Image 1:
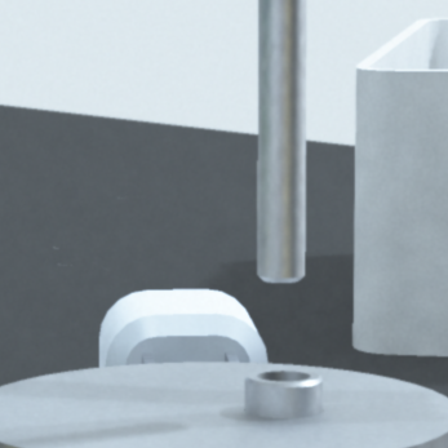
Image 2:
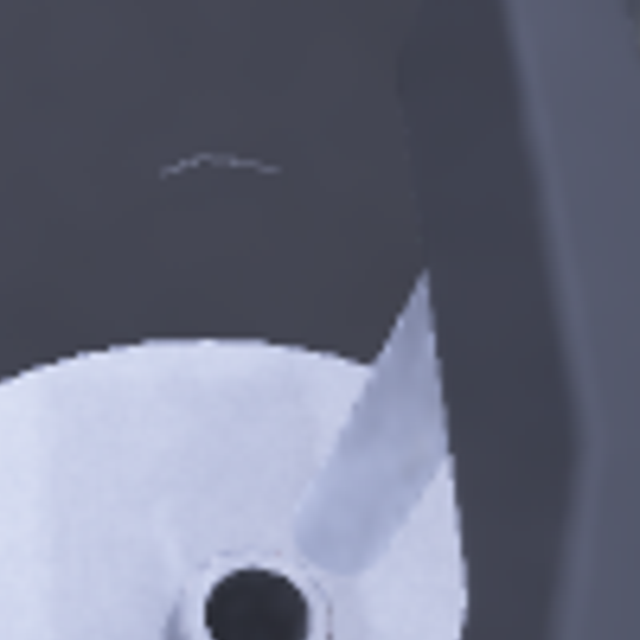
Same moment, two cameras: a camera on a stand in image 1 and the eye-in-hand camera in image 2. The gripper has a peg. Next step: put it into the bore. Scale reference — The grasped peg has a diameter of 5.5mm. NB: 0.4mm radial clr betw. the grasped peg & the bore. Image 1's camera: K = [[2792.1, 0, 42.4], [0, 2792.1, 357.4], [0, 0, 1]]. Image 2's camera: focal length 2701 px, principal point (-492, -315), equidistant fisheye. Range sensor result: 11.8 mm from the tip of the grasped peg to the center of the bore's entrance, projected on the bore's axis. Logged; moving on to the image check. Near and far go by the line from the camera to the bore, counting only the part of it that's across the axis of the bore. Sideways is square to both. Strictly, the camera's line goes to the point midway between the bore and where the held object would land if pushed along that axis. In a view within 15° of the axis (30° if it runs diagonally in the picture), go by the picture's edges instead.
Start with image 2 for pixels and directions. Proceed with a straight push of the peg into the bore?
No. Move the peg 1 mm left. Then slide it straight in.
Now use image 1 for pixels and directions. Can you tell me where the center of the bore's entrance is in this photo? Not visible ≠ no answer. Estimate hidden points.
(283, 376)
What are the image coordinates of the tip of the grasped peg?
(281, 279)
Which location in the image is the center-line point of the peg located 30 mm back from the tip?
(282, 21)
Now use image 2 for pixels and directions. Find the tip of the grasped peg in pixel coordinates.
(338, 533)
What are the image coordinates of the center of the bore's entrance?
(258, 617)
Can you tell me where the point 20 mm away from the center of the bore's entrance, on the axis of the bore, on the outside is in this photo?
(353, 455)
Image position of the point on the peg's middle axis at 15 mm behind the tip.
(418, 398)
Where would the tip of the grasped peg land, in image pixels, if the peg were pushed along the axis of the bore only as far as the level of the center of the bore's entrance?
(283, 623)
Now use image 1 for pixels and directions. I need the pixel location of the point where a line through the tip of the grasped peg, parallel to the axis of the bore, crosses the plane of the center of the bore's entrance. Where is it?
(280, 378)
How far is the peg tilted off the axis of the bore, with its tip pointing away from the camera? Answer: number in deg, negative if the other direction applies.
0
